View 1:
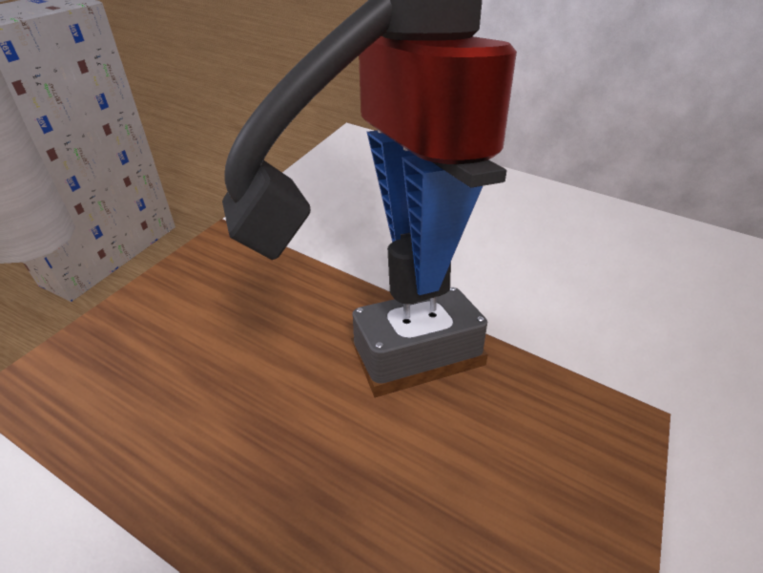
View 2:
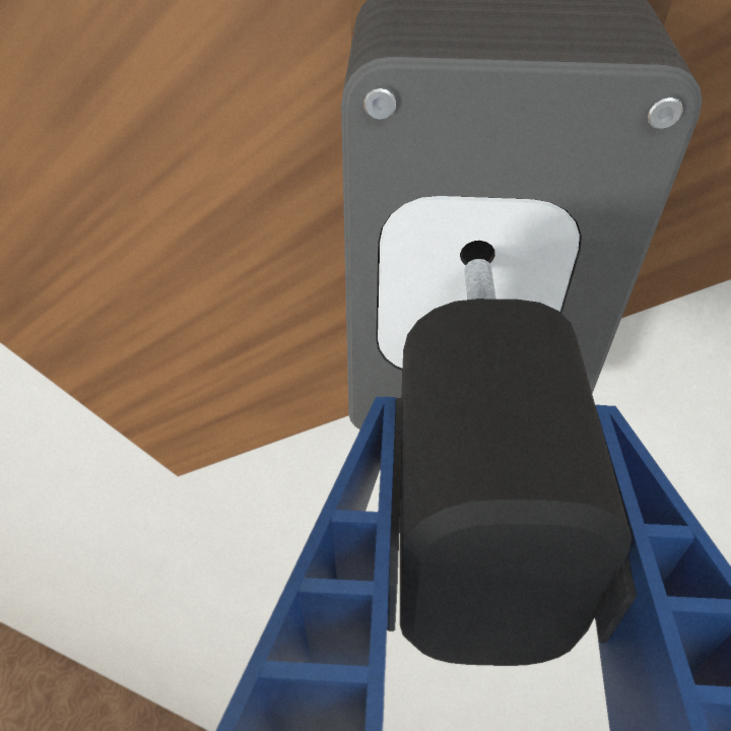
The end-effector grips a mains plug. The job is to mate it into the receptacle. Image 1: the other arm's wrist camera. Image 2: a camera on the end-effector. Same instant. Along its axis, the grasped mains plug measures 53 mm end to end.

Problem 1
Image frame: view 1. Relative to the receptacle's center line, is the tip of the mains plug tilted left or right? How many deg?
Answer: 3 degrees right
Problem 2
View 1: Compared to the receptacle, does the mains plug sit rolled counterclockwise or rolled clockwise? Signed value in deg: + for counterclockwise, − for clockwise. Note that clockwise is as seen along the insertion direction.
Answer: 1
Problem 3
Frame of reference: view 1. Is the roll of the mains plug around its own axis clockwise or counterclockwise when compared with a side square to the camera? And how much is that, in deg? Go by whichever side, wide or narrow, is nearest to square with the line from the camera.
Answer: 25 degrees counterclockwise
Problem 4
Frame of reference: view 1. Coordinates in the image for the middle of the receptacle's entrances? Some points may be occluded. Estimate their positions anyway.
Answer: (419, 318)
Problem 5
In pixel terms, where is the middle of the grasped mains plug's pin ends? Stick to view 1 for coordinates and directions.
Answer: (420, 313)
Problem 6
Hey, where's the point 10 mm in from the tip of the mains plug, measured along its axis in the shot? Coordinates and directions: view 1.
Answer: (420, 301)
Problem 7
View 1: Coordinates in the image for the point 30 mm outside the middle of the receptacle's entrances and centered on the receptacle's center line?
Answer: (421, 280)
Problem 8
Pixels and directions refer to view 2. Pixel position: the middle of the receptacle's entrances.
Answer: (470, 298)
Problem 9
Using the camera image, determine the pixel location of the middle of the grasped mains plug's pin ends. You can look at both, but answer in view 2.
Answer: (471, 313)
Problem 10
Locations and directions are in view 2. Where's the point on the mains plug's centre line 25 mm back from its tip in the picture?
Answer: (484, 425)
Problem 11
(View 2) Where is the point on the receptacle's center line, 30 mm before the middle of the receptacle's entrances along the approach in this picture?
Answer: (479, 436)
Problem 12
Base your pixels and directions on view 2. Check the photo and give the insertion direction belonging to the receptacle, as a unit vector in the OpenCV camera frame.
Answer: [0.06, -0.74, 0.67]
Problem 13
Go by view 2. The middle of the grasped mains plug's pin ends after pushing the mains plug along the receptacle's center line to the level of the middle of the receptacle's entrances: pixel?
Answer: (470, 299)
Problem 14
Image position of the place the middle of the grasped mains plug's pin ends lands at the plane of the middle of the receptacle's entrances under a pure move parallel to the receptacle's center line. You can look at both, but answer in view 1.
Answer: (420, 318)
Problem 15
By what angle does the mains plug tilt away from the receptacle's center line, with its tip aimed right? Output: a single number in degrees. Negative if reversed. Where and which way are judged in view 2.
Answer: -2
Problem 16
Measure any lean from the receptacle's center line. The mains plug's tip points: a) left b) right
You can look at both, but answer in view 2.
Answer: a
